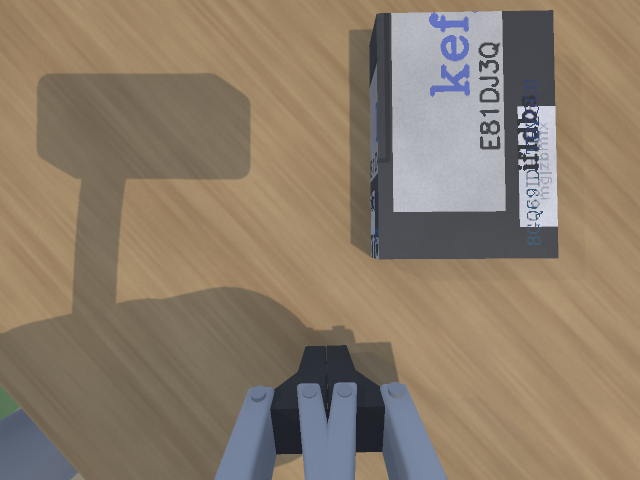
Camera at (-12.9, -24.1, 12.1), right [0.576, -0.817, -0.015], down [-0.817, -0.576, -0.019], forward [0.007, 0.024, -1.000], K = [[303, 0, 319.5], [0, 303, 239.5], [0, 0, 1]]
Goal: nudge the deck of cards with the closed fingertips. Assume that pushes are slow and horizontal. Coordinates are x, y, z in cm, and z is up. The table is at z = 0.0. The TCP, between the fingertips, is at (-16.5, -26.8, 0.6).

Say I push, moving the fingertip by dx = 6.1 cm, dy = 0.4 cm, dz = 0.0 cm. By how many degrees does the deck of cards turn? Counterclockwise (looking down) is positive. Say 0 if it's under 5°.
0

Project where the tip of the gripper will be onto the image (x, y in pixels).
(410, 226)
